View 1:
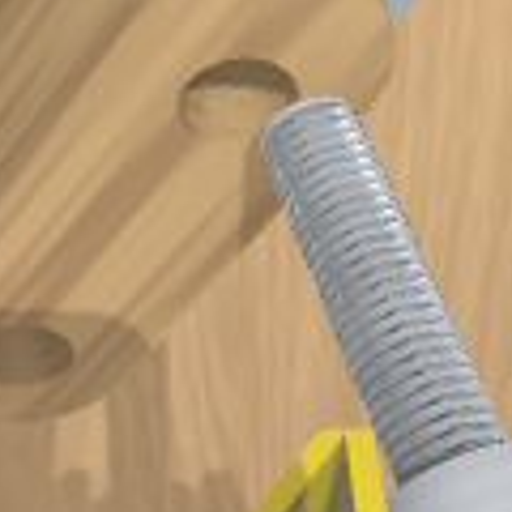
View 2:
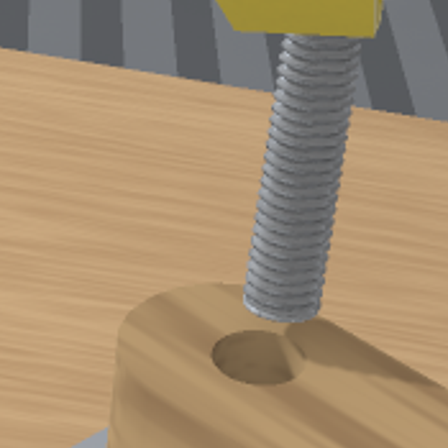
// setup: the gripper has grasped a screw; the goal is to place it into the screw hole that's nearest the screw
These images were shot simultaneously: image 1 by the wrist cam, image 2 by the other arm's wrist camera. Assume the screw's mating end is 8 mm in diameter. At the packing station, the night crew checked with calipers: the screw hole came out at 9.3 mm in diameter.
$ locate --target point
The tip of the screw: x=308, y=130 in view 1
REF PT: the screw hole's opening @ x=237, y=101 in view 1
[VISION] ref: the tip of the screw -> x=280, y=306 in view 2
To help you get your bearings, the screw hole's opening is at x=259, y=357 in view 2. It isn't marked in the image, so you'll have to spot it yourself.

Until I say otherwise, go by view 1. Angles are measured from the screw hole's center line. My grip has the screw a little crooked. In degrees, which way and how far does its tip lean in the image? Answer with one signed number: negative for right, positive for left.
8°
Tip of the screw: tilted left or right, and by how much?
Left by 8°
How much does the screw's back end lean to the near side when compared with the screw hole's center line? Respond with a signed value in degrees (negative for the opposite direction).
-2
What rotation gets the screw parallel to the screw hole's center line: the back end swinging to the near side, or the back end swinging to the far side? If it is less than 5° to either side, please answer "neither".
neither
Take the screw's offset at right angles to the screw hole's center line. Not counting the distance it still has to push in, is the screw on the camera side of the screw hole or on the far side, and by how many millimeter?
On the far side, 1.7 mm.
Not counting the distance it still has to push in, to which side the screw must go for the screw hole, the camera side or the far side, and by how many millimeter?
To the camera side, 1.7 mm.
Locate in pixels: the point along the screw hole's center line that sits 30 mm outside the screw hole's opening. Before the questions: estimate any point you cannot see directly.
x=298, y=427
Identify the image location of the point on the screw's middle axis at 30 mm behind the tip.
x=447, y=450
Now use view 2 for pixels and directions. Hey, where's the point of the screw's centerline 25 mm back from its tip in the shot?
x=317, y=69
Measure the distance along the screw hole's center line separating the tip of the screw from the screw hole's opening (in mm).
2.9 mm
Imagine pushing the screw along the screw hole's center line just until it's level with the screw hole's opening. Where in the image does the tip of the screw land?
x=277, y=331
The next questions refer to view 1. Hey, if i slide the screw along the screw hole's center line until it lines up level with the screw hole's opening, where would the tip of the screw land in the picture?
x=302, y=103
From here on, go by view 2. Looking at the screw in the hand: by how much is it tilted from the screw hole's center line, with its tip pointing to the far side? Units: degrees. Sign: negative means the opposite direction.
-8
